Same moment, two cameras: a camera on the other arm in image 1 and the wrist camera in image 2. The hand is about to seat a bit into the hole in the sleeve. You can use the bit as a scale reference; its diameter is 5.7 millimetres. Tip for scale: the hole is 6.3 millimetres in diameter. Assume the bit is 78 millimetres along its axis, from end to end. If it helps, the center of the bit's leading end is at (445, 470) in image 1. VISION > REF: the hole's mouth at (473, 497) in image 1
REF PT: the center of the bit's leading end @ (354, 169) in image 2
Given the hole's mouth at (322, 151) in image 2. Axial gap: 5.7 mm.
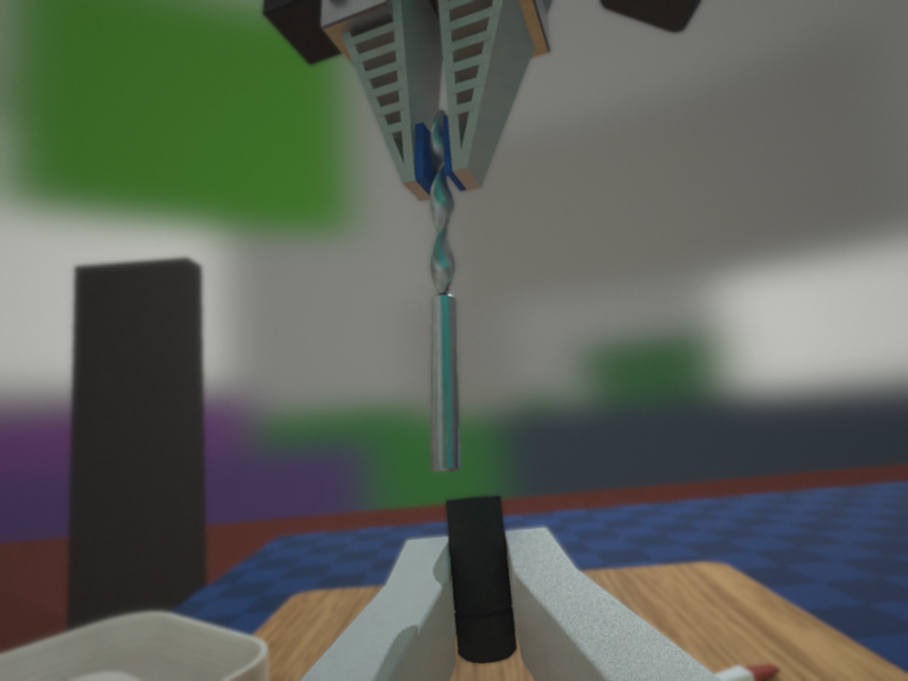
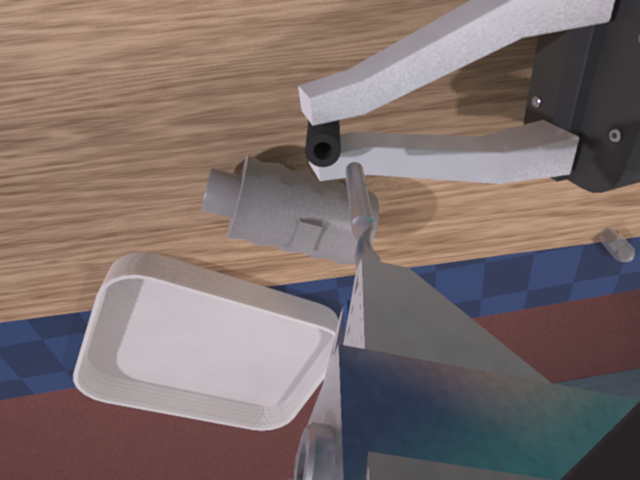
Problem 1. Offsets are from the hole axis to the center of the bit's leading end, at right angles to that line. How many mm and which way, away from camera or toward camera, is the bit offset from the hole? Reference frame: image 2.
4 mm away from the camera.

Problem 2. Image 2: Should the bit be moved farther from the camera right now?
No

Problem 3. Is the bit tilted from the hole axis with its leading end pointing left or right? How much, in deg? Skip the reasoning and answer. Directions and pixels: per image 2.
Left, 1 degree

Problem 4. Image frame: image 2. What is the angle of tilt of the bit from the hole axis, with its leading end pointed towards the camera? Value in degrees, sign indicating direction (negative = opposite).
-4

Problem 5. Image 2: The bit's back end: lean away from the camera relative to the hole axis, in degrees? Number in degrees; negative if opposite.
-4
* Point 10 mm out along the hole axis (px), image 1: (468, 448)
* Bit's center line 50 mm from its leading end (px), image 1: (442, 231)
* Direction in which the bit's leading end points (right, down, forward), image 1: [0.02, 0.97, -0.24]
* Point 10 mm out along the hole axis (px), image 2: (322, 165)
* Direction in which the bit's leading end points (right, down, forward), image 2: [0.00, -0.53, 0.85]
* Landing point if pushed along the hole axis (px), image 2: (353, 161)
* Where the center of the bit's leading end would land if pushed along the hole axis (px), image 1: (448, 501)

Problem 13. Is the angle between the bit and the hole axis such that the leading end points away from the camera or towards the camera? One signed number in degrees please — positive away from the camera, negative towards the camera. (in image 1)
1
